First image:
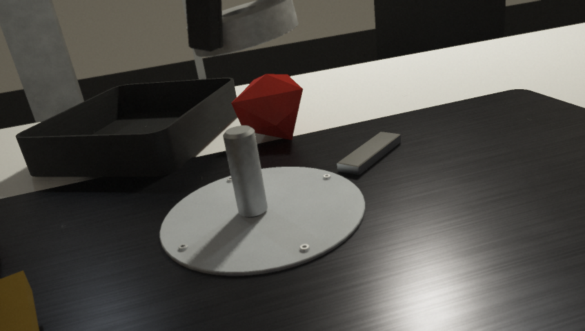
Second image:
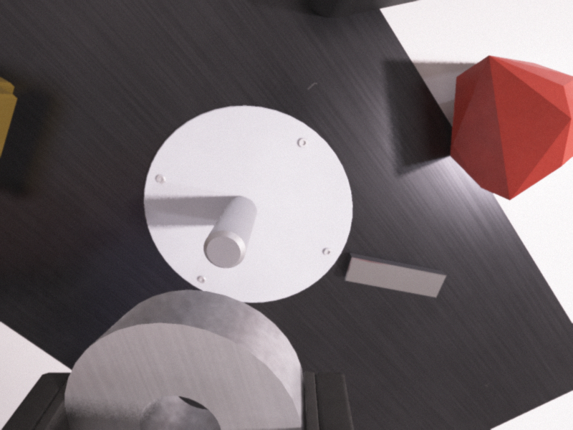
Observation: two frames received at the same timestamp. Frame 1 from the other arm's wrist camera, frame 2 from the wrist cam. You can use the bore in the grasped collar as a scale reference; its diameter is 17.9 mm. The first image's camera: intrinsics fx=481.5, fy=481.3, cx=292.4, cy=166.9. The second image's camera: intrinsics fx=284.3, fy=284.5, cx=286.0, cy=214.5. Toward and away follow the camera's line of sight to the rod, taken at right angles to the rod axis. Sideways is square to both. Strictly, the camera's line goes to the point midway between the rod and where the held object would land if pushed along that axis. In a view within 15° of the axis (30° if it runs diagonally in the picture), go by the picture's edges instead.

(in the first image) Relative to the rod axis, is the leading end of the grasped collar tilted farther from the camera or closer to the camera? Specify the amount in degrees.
1° farther
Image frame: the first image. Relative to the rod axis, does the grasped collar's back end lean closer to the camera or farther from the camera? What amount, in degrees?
1° closer
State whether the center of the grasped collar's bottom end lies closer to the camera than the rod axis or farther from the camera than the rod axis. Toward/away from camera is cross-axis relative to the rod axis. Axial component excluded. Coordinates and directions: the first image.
closer
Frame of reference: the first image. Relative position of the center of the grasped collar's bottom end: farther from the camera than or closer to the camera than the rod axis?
closer
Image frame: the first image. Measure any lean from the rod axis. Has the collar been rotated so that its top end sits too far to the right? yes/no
no
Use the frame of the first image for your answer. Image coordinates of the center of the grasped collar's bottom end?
(246, 38)
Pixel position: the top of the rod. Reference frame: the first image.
(238, 129)
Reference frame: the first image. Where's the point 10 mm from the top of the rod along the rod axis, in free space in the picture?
(234, 111)
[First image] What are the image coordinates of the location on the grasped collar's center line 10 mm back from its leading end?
(240, 17)
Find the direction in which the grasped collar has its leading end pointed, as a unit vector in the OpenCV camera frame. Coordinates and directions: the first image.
[0.26, 0.87, 0.42]
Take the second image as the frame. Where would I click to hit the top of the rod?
(223, 251)
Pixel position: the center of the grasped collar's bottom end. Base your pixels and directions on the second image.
(203, 381)
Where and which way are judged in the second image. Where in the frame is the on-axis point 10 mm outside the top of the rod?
(217, 265)
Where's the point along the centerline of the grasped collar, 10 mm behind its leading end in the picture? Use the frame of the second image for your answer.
(186, 417)
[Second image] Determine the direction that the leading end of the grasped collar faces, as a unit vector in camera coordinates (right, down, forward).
[0.09, -0.24, 0.97]
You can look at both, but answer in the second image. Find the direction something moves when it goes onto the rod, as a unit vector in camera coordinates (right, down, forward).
[0.00, -0.34, 0.94]
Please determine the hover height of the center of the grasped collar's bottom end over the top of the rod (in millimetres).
46.1
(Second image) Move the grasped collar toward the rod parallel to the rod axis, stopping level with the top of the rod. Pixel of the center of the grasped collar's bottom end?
(234, 279)
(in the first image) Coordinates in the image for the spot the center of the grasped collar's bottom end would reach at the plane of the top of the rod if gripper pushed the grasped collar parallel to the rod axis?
(261, 128)
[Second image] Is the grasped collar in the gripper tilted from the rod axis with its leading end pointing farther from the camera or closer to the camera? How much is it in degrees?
4° farther
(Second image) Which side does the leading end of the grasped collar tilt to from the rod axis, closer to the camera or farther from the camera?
farther
